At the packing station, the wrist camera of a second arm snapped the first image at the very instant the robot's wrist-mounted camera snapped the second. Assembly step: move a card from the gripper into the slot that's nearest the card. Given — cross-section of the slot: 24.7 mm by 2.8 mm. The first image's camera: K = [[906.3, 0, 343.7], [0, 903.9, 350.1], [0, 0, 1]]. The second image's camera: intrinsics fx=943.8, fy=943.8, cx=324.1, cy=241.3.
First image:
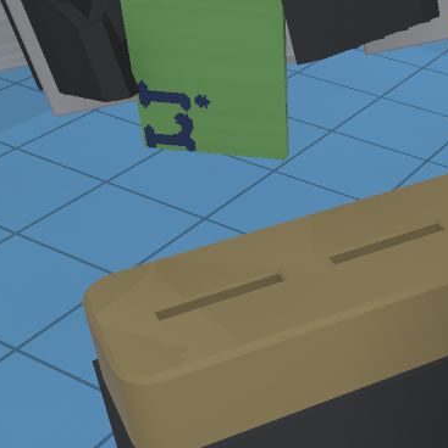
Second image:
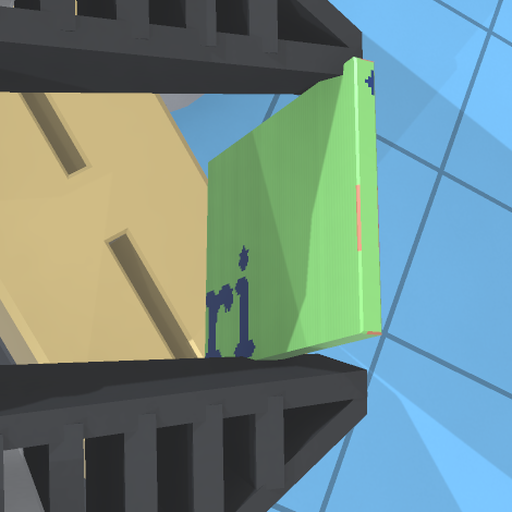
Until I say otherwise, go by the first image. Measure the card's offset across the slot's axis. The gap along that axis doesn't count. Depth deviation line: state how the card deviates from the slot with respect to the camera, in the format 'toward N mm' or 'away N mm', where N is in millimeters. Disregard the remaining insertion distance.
away 1 mm

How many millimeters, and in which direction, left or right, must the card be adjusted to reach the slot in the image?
3 mm, left

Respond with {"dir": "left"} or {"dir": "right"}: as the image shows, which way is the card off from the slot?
{"dir": "right"}

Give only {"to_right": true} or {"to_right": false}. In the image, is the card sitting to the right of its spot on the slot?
{"to_right": true}

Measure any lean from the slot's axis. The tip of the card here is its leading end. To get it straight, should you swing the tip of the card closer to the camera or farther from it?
closer

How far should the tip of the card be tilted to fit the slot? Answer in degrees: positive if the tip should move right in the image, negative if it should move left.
+2°

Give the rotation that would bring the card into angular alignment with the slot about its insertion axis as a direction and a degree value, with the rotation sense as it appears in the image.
anticlockwise 34 deg

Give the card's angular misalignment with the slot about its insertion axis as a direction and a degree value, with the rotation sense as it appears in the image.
clockwise 34 deg

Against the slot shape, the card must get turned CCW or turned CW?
CCW

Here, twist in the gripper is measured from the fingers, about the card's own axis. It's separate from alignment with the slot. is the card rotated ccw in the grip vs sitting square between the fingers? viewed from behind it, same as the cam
no
